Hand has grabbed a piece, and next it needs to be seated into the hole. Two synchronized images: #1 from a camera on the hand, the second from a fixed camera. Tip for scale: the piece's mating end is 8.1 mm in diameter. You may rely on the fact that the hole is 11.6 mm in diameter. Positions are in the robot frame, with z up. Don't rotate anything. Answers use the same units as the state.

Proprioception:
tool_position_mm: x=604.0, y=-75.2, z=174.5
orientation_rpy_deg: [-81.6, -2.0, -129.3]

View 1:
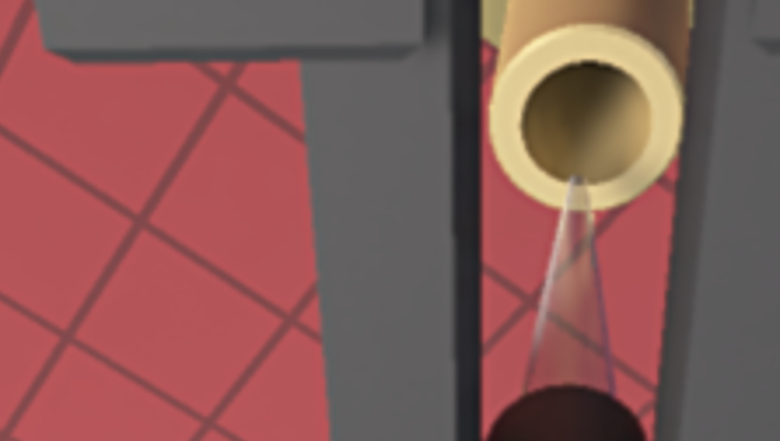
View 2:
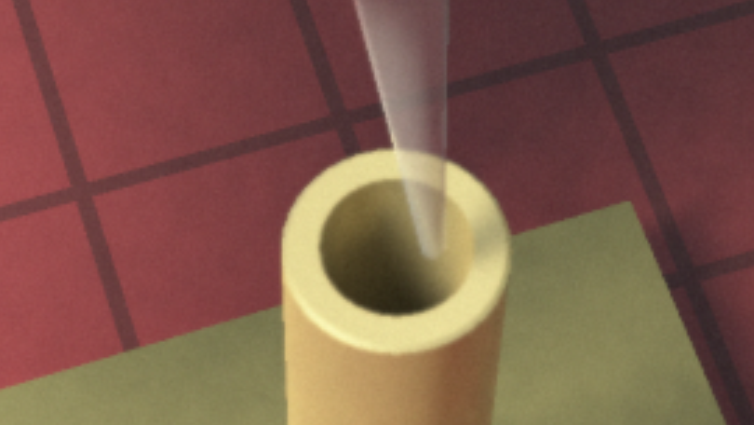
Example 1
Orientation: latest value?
[-81.6, -2.0, -129.3]

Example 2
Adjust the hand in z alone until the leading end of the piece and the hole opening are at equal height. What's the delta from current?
x=0.0, y=0.0, z=-3.7
